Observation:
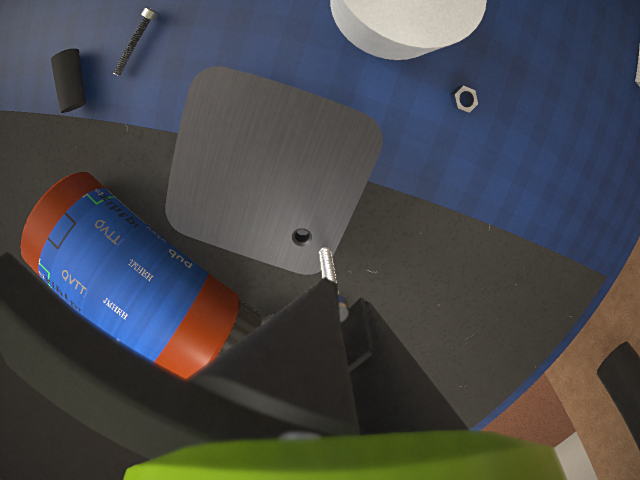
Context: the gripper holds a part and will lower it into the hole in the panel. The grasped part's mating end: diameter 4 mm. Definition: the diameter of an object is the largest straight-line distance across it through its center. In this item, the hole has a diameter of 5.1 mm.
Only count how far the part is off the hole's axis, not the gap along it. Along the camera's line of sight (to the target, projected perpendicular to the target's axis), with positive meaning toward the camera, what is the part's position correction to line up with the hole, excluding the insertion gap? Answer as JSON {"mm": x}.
{"mm": 4}
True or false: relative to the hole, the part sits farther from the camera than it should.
True
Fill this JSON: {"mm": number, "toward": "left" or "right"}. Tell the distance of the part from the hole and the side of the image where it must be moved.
{"mm": 8, "toward": "left"}
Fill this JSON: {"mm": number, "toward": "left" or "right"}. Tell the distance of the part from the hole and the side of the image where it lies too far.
{"mm": 8, "toward": "right"}
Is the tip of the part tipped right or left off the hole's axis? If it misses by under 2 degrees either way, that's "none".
left
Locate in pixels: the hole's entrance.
(301, 237)
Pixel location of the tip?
(325, 251)
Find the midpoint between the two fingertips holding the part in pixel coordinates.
(333, 306)
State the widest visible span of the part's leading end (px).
11 px
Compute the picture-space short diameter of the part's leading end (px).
9 px
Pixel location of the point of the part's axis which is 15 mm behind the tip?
(329, 277)
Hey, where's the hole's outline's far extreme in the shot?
(301, 244)
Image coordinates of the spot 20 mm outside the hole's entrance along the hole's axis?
(297, 270)
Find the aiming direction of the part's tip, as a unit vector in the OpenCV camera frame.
[-0.06, -0.47, 0.88]
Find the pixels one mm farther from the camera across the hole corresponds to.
2.6
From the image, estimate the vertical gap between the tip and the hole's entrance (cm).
0.1 cm
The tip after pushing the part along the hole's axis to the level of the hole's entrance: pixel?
(325, 249)
